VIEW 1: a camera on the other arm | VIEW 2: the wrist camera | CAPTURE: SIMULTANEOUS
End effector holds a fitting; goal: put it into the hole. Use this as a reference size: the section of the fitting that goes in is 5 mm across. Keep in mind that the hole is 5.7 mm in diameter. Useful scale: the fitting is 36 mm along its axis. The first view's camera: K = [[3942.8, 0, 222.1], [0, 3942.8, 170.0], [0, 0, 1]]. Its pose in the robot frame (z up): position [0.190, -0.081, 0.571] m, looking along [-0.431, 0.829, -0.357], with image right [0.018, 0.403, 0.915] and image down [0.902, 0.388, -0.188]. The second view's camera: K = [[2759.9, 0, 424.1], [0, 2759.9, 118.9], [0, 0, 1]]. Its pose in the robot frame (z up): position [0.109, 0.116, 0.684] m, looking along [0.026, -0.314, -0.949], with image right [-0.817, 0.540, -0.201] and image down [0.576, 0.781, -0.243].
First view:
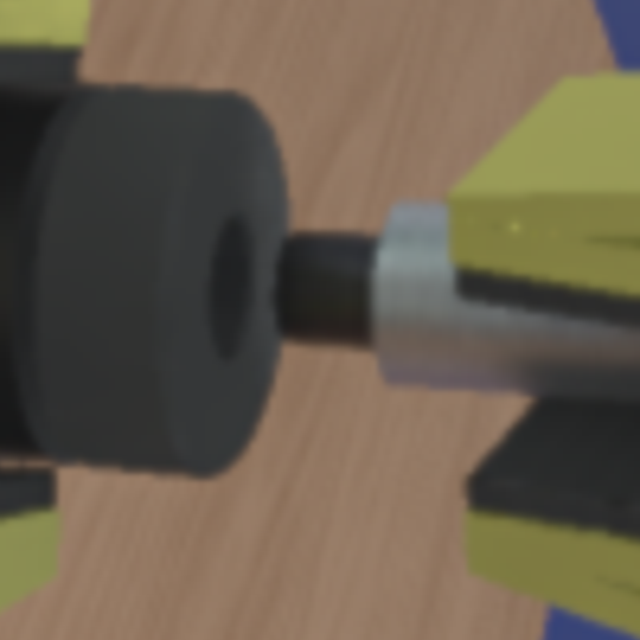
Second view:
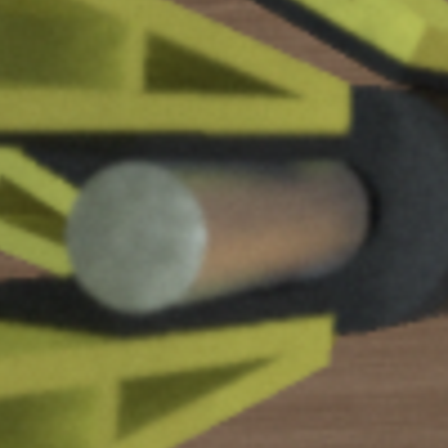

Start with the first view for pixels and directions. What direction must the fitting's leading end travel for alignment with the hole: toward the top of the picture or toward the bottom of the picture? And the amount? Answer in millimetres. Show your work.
Tip at [287, 286], hole at [233, 286]
Gap along the axis ≈ 2.3 mm
Pushed straight in, it lands at [235, 282]
Its miss has a component of 3.6 px toward the top of the picture
Scale that way ≈ 23.46 px/mm
Offset = 3.6 / 23.46 = 0.2 mm
Answer: 0.2 mm down
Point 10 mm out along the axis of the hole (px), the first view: [459, 304]
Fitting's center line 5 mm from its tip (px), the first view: [401, 293]
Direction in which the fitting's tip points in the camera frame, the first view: [-0.96, -0.05, 0.28]
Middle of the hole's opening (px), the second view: [337, 209]
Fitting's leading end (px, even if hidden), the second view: [330, 210]
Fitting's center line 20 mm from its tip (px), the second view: [232, 224]
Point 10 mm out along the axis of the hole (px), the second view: [285, 214]
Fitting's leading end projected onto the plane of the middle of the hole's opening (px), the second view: [342, 210]
